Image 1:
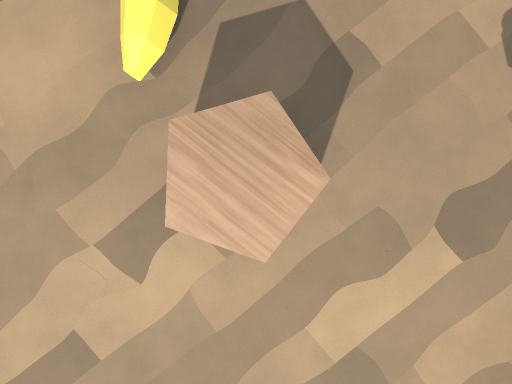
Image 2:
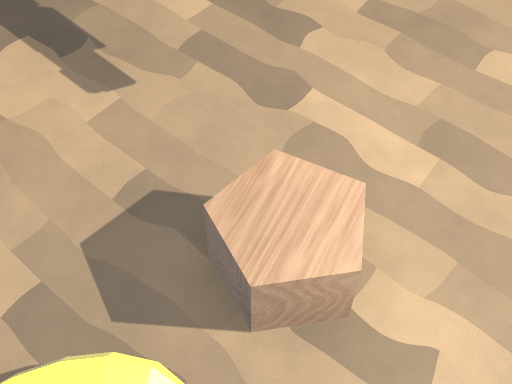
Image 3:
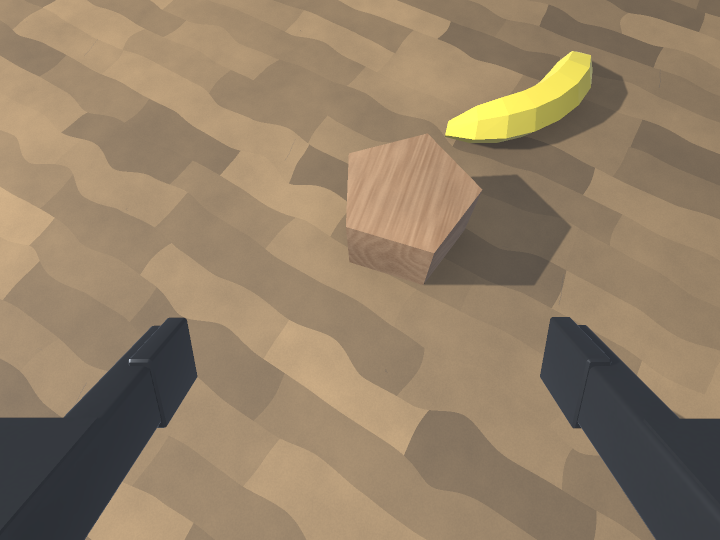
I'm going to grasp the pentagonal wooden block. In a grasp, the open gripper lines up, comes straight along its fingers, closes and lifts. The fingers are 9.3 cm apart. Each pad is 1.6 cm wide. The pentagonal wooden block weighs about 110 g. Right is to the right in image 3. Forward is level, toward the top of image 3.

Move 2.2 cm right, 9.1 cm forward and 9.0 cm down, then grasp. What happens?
It's held firmly, and lifts cleanly.

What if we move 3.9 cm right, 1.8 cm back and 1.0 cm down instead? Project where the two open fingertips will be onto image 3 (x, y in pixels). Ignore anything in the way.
[341, 421] and [689, 422]

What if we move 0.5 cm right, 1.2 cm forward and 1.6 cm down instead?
[235, 321] and [533, 320]
